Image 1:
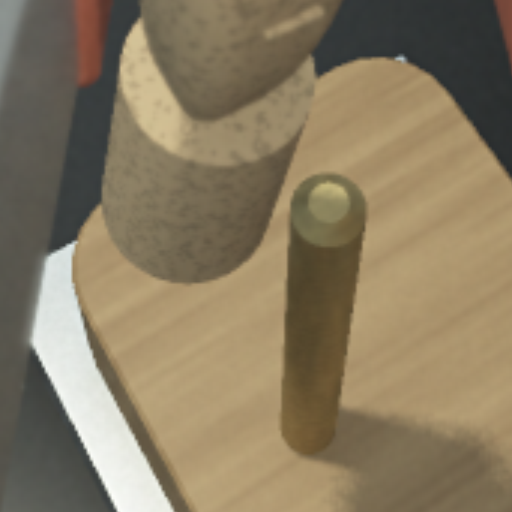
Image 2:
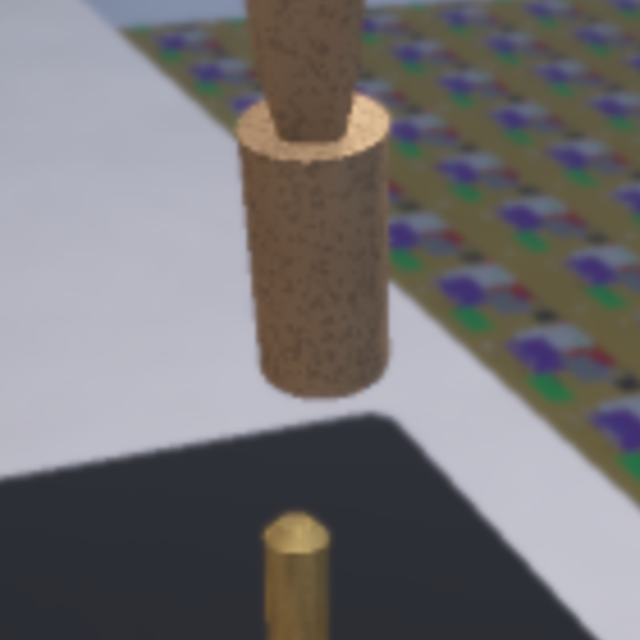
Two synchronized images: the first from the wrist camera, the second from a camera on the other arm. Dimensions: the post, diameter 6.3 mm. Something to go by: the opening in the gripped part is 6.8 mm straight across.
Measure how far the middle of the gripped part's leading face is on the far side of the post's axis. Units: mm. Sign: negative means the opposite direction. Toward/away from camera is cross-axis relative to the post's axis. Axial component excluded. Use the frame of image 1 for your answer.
-4
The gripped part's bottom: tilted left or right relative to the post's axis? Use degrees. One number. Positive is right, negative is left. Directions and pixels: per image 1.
-8
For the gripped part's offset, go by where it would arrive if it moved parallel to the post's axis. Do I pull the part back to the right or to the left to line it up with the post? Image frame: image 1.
right
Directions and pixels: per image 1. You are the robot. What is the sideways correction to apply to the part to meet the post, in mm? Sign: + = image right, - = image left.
+11 mm
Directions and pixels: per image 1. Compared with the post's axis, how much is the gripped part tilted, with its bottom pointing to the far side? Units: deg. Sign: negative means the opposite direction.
-1
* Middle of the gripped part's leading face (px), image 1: (186, 201)
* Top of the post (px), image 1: (329, 202)
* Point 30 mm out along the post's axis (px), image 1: (346, 23)
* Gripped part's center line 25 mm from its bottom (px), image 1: (227, 38)
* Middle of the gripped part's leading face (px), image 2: (324, 363)
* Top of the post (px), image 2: (295, 522)
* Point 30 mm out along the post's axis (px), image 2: (293, 166)
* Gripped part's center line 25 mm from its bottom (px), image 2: (309, 60)
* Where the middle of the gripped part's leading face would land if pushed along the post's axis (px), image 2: (323, 462)
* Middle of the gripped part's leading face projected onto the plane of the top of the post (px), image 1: (190, 250)
